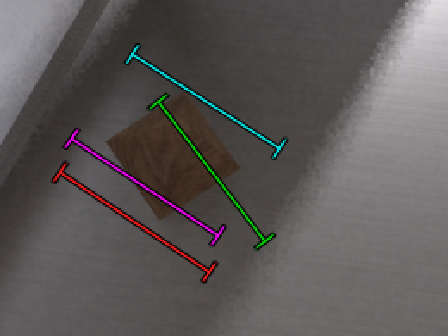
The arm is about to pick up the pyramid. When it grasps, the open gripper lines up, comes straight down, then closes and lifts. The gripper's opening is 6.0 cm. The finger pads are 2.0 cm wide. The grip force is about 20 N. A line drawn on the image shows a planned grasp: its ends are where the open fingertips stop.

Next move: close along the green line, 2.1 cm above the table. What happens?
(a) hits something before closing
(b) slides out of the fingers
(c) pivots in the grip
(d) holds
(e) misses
d
